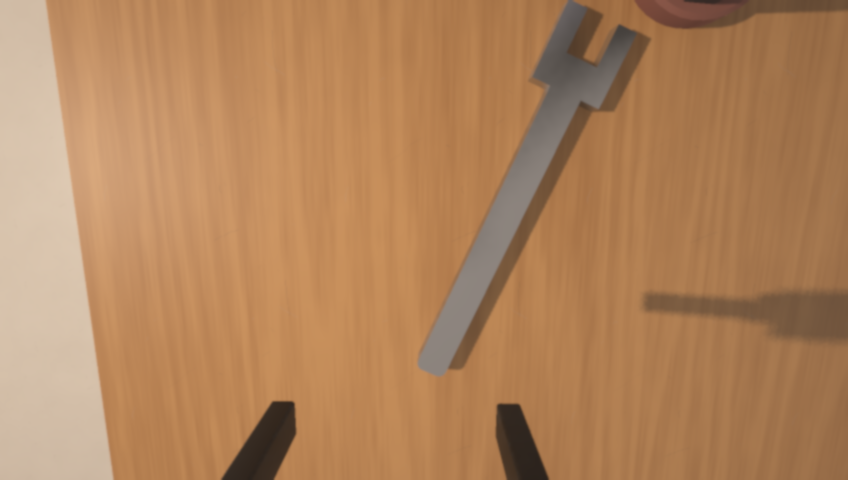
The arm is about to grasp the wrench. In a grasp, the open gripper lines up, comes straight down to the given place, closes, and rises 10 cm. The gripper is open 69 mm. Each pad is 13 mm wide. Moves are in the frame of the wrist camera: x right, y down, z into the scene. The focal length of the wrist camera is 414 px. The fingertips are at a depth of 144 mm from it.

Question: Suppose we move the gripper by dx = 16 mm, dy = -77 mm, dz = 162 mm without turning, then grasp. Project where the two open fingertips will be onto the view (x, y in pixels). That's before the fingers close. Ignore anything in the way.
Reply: (386, 218) and (479, 219)

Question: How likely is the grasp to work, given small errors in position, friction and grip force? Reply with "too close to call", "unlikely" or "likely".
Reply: unlikely

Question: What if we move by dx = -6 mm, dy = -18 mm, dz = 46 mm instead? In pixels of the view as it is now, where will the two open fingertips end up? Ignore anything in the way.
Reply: (314, 333) and (464, 335)

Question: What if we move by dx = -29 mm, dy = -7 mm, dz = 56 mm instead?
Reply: (272, 351) and (415, 353)

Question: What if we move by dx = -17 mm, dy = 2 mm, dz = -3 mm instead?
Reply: (243, 425) and (446, 427)

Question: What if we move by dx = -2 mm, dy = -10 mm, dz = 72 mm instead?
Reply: (336, 339) and (468, 340)
